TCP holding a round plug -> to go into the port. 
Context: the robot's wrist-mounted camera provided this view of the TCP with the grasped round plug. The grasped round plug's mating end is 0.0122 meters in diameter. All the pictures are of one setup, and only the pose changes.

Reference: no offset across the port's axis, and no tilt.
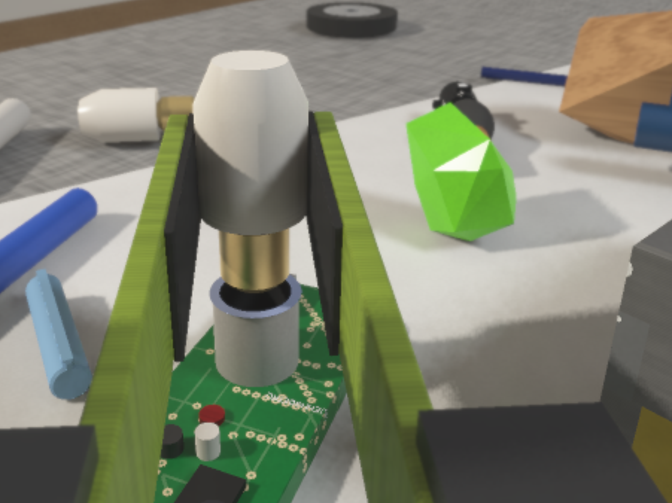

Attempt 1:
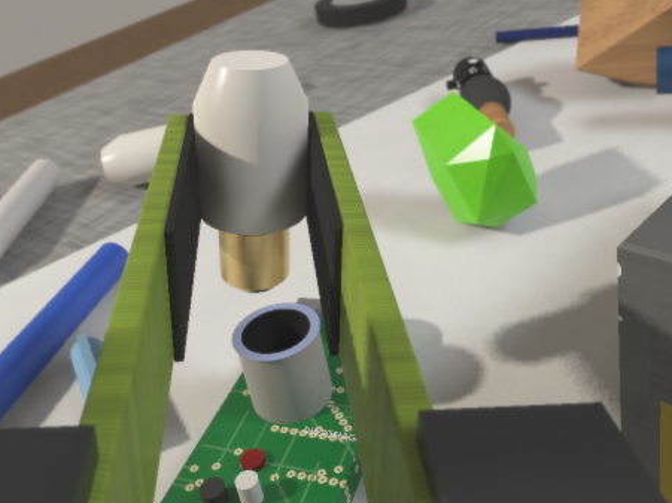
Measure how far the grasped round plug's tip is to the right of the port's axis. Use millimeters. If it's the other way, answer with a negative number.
-1.2
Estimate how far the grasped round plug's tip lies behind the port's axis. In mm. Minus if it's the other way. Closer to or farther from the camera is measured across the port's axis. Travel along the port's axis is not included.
1.3

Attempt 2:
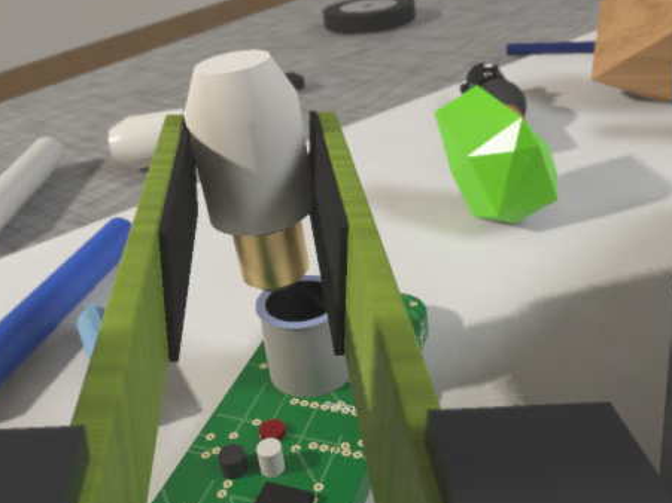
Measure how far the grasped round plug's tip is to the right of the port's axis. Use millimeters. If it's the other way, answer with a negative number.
-3.5
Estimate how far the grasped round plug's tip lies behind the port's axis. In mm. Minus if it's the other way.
2.2
